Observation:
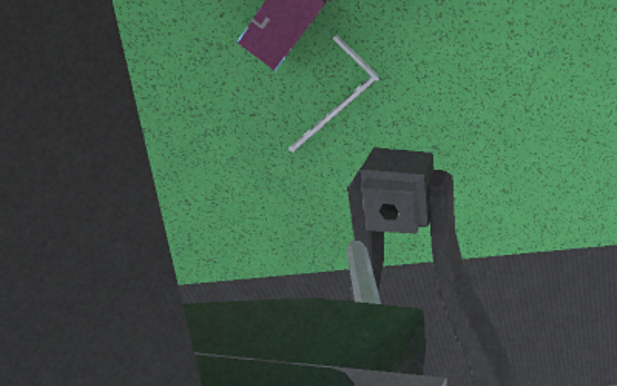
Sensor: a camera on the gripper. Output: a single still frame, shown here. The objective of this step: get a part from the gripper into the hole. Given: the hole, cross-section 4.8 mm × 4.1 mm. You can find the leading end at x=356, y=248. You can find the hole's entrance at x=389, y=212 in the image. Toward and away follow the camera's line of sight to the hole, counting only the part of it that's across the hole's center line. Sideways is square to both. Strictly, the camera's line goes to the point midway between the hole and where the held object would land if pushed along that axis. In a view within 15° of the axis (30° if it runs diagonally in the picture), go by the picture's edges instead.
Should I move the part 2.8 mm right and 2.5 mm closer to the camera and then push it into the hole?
No. Swing the part's back end 9 degrees left and 19 degrees farther from the camera, pivoting on its leading end. Then make that move, and guide it straight in.
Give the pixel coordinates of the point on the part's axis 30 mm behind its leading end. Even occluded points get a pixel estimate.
x=365, y=292
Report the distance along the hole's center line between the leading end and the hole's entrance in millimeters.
17.2 mm
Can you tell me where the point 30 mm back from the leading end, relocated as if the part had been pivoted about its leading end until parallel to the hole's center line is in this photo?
x=318, y=325
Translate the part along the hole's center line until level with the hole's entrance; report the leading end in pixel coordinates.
x=373, y=214
